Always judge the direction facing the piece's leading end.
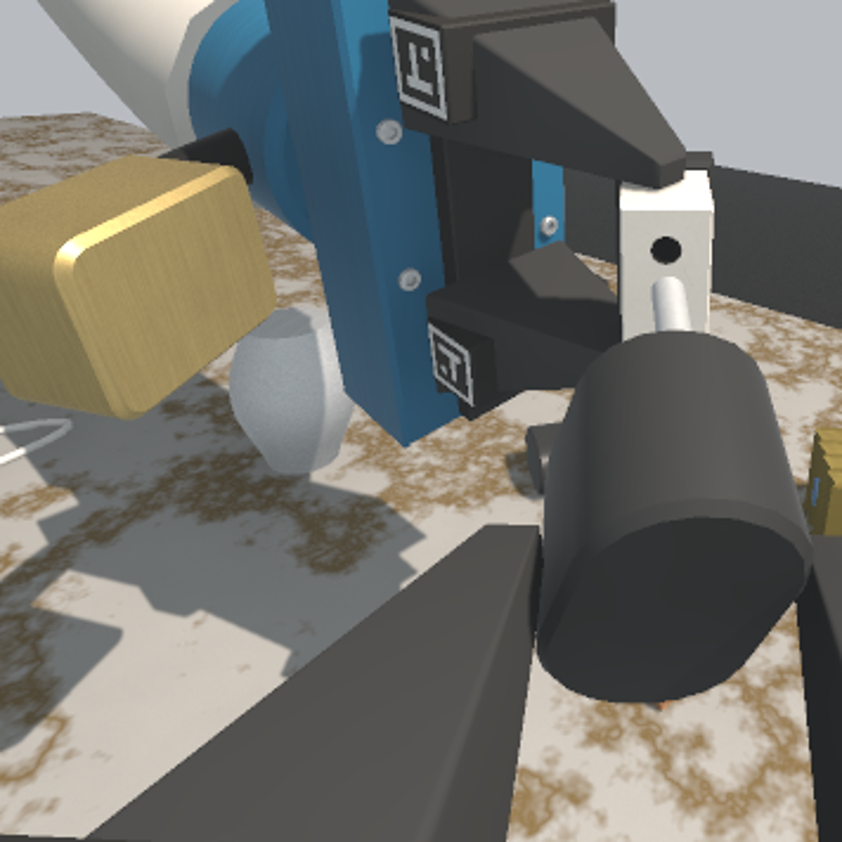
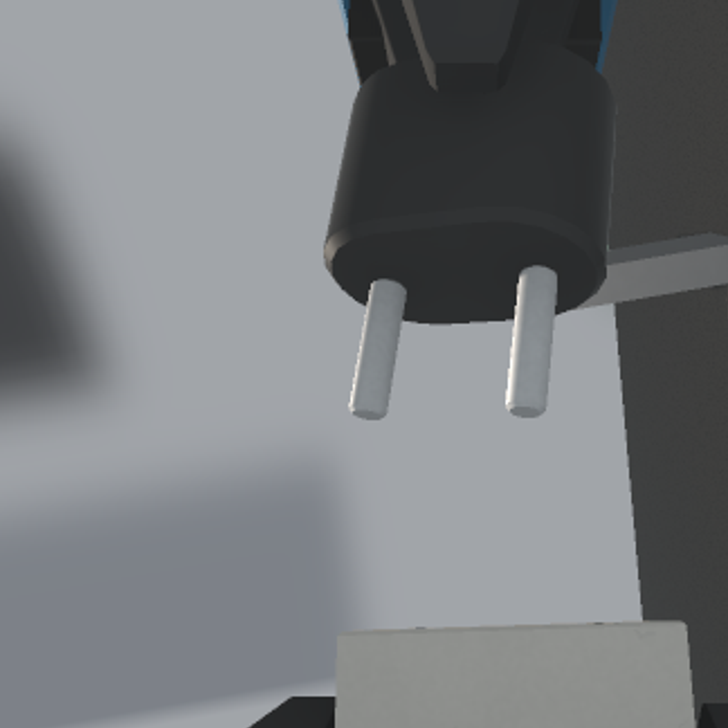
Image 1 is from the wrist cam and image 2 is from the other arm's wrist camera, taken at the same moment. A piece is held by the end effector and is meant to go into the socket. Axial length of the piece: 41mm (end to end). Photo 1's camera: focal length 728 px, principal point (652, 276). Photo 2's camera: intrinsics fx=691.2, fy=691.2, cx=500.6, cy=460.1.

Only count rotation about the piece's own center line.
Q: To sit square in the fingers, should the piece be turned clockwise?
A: Yes
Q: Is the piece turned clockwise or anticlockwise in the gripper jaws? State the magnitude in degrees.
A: Anticlockwise, 19°
